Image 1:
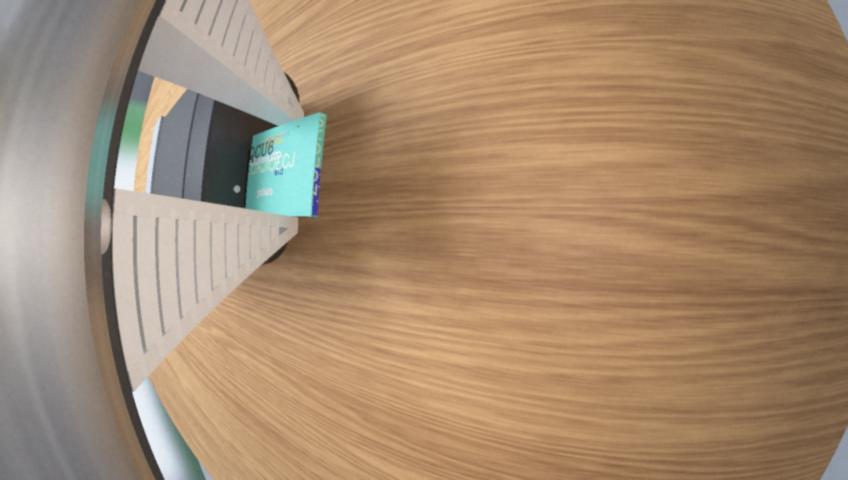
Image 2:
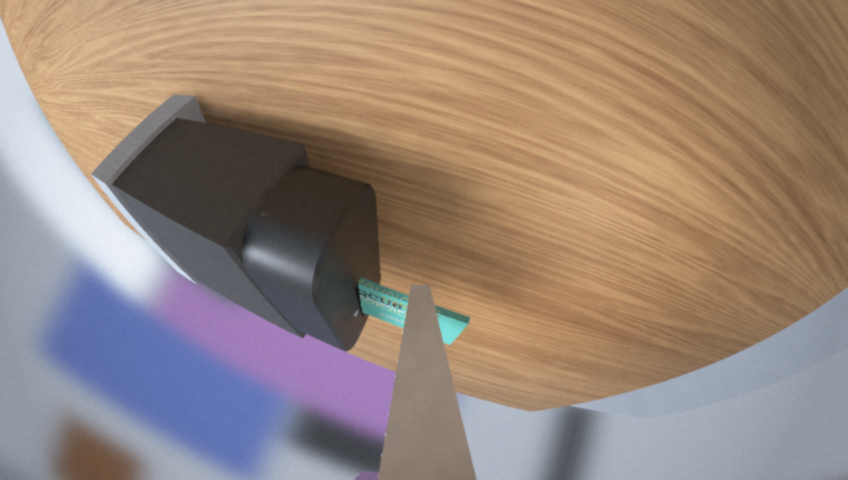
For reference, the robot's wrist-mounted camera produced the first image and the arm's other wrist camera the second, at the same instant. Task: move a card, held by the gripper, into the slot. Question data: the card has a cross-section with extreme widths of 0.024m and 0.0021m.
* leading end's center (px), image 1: (251, 175)
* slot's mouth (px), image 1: (249, 190)
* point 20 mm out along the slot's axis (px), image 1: (286, 183)
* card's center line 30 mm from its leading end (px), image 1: (312, 164)
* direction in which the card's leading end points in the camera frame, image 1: [-0.86, -0.06, 0.51]
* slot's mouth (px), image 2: (361, 300)
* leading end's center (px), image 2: (361, 296)
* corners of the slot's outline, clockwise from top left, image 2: (359, 280), (366, 310), (362, 317), (355, 288)
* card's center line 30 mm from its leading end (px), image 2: (453, 330)
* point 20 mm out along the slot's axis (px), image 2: (419, 322)
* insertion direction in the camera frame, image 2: [-0.94, -0.31, 0.13]
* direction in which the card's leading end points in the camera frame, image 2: [-0.94, -0.33, 0.09]
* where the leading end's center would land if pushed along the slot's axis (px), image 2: (359, 295)
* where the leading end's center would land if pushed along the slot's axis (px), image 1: (250, 175)
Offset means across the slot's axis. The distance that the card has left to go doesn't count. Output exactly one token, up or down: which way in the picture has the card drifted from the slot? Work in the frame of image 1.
up
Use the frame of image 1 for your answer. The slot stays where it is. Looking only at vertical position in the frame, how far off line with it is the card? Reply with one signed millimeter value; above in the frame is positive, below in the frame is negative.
+4.4 mm
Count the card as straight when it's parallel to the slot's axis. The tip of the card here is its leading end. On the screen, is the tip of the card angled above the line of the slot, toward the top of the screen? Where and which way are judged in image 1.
Yes
